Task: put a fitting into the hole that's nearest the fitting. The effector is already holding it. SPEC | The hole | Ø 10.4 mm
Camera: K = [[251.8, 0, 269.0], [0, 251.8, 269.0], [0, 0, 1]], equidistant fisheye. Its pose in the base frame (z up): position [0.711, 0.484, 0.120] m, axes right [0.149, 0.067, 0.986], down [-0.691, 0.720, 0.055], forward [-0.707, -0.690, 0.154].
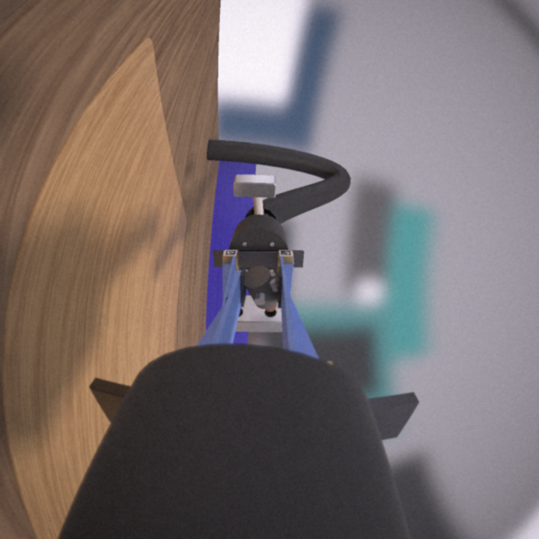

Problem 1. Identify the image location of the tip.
[271, 306]

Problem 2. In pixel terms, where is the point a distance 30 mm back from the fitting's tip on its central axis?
[258, 282]

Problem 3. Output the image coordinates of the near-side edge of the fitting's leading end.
[270, 311]

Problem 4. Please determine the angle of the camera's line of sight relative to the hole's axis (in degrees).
34 degrees

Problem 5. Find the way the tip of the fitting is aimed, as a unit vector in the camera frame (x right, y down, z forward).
[0.28, 0.67, 0.68]

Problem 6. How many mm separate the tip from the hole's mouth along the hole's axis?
14 mm

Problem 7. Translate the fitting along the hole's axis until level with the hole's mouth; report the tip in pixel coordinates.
[270, 316]

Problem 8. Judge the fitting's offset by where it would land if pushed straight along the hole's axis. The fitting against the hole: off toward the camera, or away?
toward the camera

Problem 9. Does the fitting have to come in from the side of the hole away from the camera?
No

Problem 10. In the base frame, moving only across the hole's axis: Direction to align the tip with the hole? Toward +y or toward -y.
-y

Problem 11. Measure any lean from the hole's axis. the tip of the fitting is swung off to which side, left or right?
right

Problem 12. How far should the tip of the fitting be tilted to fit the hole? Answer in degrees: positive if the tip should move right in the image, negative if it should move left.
-17°

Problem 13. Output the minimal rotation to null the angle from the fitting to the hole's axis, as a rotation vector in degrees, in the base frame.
[0, -17, 2]

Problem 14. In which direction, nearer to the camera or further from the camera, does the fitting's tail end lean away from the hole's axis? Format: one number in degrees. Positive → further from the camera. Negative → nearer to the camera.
0

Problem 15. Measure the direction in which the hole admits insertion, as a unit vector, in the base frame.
[-0.99, 0.00, 0.13]

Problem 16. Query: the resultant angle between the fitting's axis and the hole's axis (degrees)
17 degrees
